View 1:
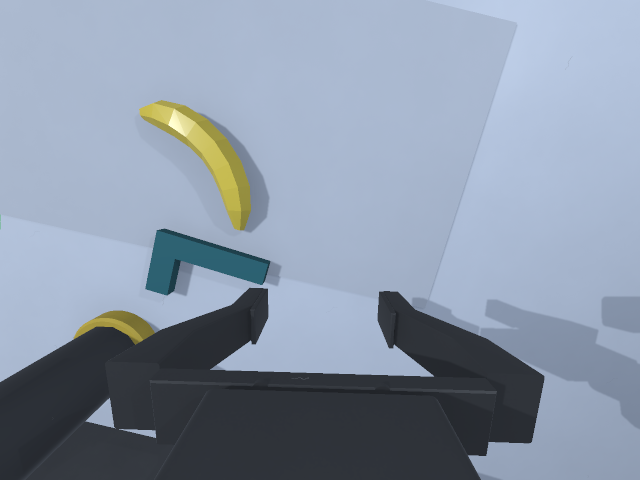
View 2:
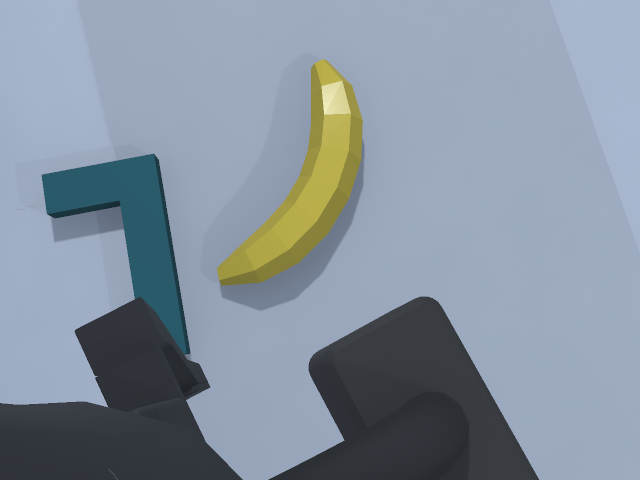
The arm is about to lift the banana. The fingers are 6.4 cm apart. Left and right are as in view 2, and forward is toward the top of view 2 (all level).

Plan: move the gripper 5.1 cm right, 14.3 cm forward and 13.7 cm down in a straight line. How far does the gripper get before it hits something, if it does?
About 17.1 cm
